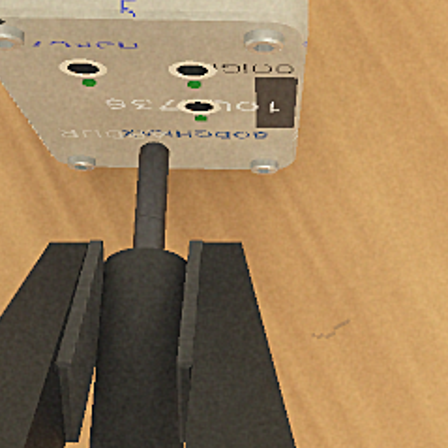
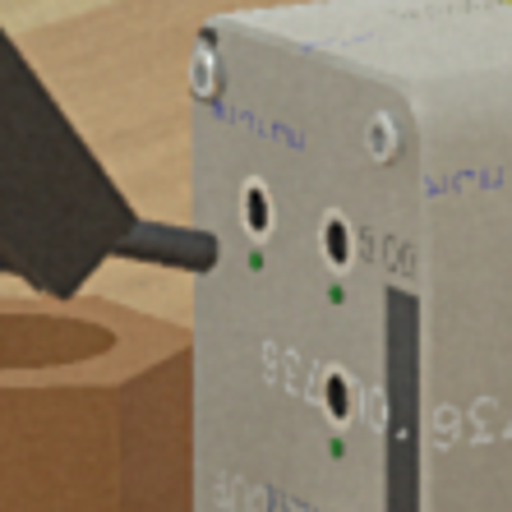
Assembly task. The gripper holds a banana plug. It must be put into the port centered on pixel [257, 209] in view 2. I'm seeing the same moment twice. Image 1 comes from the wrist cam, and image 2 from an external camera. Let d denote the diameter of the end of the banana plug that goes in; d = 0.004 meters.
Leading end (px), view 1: (154, 147)
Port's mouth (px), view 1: (83, 68)
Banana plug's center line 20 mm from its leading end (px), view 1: (146, 282)
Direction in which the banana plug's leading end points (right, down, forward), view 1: [0.00, -0.86, 0.52]
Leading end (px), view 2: (211, 253)
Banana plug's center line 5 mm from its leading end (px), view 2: (166, 245)
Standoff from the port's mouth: 10.7 mm
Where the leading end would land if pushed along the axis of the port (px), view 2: (311, 239)
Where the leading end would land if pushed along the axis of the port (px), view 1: (158, 71)

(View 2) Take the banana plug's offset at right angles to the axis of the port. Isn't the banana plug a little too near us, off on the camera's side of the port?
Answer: Yes

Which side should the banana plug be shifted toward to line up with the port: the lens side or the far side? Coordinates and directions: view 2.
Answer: the far side

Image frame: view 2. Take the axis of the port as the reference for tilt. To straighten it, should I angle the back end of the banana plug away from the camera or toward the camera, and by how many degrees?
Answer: Away from the camera, 6.1 degrees

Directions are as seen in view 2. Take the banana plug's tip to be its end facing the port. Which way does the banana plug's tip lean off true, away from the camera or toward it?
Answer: Away

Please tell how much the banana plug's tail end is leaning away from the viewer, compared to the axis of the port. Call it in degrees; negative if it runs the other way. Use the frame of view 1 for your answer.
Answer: -17.0

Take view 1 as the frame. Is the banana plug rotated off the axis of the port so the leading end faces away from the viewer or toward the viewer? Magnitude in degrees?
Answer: 17.0° away
